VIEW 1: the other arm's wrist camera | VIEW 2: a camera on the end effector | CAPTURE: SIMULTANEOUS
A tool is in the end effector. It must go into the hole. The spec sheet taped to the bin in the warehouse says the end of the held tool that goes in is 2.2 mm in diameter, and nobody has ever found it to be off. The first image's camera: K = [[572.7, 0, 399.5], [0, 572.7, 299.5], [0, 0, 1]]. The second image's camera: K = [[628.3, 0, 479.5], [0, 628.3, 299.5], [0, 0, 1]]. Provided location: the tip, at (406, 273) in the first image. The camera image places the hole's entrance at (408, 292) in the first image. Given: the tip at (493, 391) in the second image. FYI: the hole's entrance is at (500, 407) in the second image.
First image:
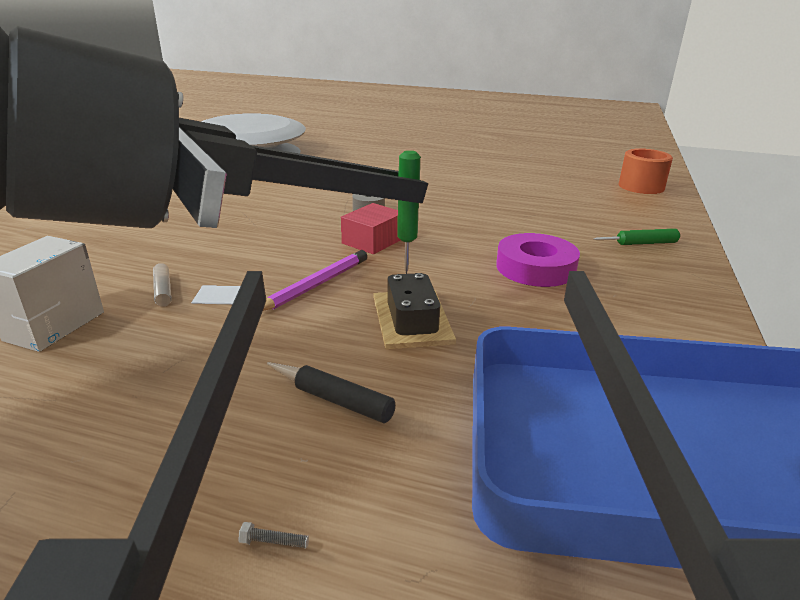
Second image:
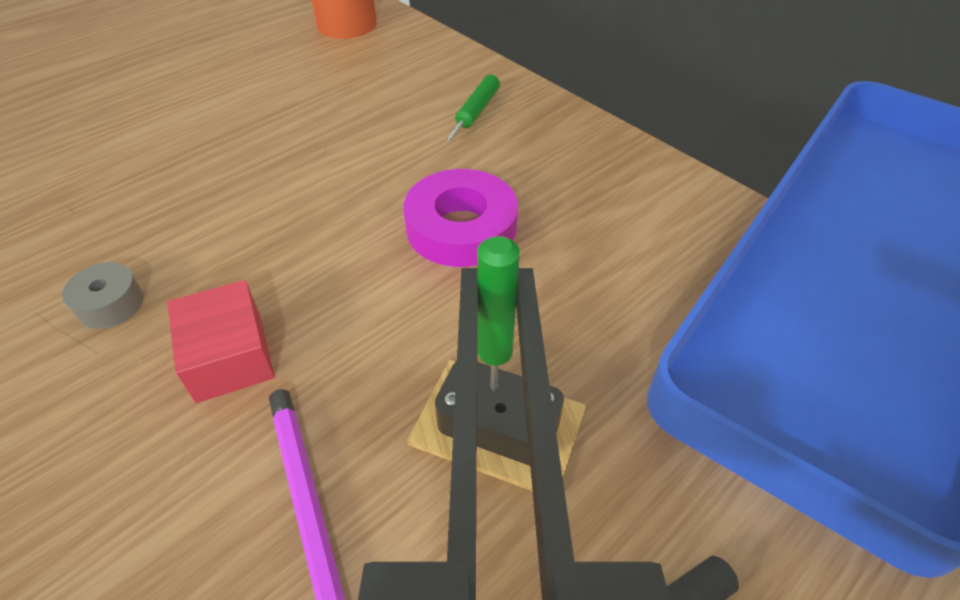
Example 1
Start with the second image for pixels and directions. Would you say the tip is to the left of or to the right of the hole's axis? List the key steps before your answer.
Tip at (493, 391), hole at (500, 407)
Gap along the axis ≈ 9.7 mm
Pushed straight in, it lands at (493, 407)
Its miss has a component of 7.4 px left
Scale that way ≈ 3.1 px/mm
Offset = 7.4 / 3.1 = 2.4 mm
Final answer: left
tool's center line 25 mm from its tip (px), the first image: (407, 228)
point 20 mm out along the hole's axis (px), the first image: (409, 257)
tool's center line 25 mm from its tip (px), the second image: (495, 342)
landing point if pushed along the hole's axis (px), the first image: (405, 290)
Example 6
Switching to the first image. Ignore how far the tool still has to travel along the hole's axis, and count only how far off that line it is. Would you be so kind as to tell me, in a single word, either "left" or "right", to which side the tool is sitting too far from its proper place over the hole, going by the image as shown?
left
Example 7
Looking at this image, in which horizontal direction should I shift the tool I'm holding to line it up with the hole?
To the right.
